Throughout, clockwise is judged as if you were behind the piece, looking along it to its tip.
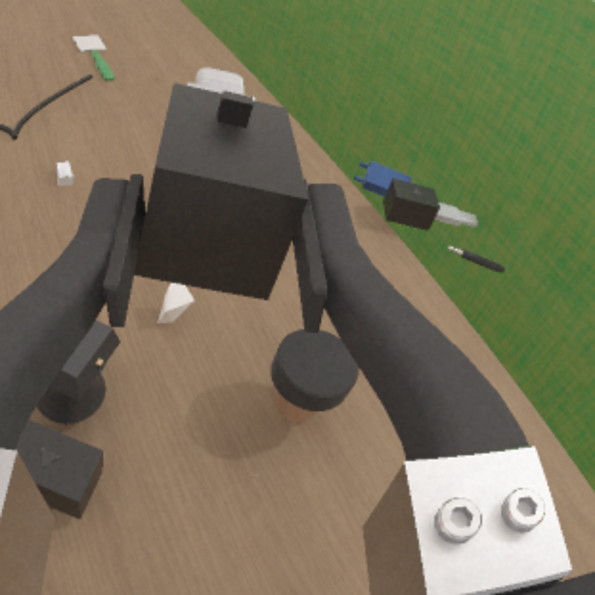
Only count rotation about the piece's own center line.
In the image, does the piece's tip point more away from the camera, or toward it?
away
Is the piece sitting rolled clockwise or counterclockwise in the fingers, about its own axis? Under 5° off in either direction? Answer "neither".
clockwise
